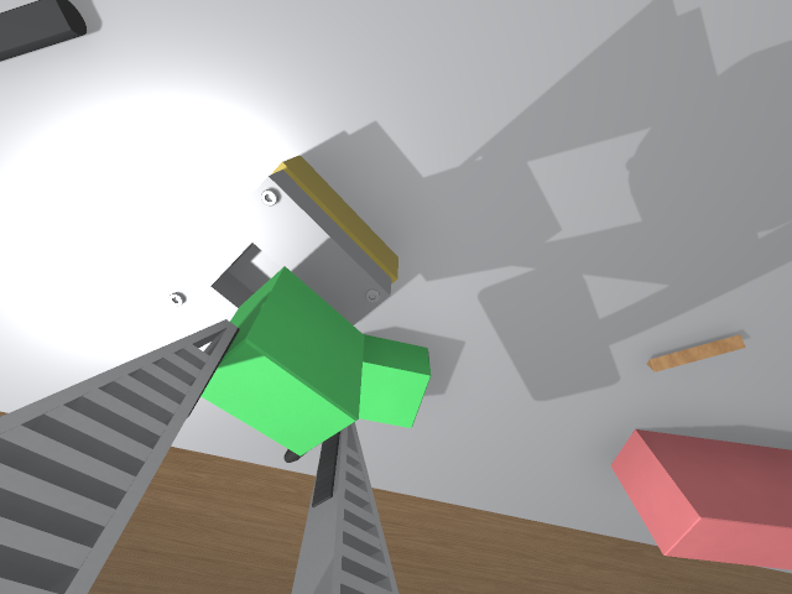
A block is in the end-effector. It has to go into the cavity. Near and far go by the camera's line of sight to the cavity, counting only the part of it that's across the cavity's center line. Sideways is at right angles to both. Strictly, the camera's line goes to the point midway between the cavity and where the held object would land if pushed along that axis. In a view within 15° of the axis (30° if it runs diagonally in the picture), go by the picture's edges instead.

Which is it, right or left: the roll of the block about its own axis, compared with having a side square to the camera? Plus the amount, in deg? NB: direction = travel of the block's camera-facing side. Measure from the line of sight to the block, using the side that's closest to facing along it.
Right, 27°

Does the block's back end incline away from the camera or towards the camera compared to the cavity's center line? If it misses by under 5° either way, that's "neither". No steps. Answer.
neither

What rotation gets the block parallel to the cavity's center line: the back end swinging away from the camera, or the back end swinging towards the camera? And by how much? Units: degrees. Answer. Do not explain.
Towards, 1°

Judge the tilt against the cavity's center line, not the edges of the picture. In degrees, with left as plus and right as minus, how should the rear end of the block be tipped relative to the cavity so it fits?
+4°

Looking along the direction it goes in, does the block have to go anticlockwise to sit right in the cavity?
Yes

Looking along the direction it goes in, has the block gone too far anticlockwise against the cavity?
No

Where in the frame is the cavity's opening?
x=273, y=301

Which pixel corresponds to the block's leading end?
x=304, y=320

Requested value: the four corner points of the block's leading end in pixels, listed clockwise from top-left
x=242, y=305, x=285, y=267, x=362, y=334, x=320, y=365

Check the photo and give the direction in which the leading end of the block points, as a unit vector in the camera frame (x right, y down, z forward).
[-0.04, -0.51, 0.86]

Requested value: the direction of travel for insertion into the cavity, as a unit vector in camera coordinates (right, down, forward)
[0.02, -0.46, 0.89]

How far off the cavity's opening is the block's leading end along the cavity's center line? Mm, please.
13.7 mm

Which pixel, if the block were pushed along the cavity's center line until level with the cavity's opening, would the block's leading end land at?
x=312, y=304
